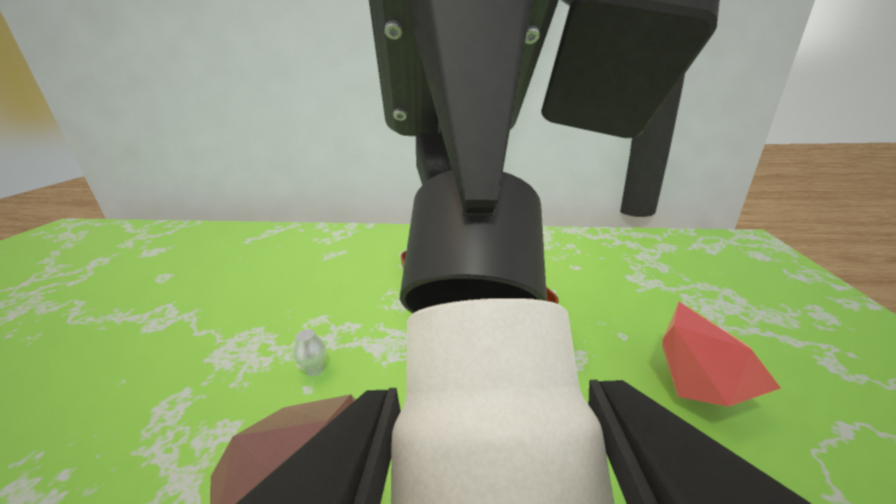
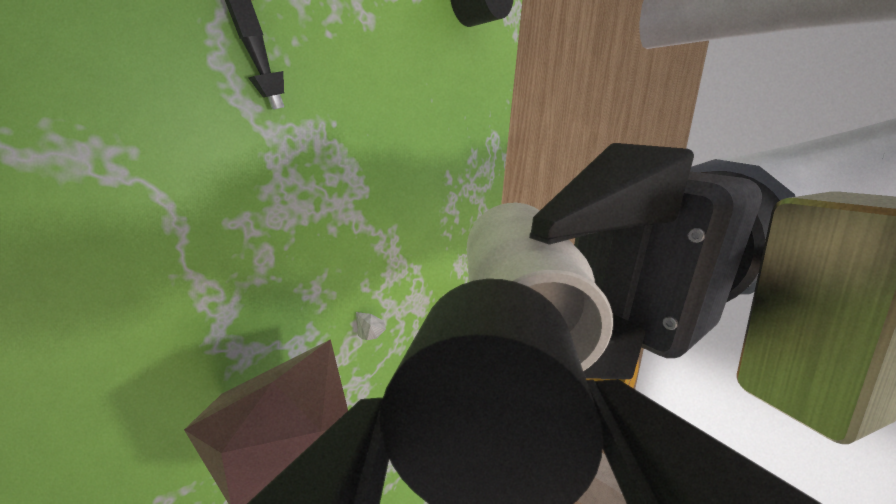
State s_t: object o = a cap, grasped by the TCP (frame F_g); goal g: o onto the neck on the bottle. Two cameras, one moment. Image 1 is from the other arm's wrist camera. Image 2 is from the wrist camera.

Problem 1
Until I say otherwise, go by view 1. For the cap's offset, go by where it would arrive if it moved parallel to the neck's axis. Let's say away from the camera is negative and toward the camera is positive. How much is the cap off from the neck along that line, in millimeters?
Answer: -13.7 mm

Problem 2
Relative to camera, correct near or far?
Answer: Near

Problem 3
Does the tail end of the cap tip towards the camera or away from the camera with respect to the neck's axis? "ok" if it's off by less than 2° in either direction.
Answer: away

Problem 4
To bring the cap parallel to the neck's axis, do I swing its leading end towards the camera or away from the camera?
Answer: away

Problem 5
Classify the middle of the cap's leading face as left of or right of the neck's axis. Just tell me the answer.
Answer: left

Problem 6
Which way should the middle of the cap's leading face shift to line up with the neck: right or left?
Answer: right
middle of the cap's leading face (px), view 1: (471, 306)
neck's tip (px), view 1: (485, 316)
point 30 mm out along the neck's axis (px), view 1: (476, 191)
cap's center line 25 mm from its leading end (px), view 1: (475, 223)
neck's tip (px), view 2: (547, 330)
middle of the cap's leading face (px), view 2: (494, 350)
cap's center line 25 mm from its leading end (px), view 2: (487, 419)
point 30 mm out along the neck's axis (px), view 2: (587, 423)
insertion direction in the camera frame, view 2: [0.03, -0.33, 0.94]
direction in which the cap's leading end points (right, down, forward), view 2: [0.17, -0.23, 0.96]
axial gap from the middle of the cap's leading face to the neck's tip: 5.2 mm
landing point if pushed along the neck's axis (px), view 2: (492, 338)
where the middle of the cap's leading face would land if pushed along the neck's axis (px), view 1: (473, 327)
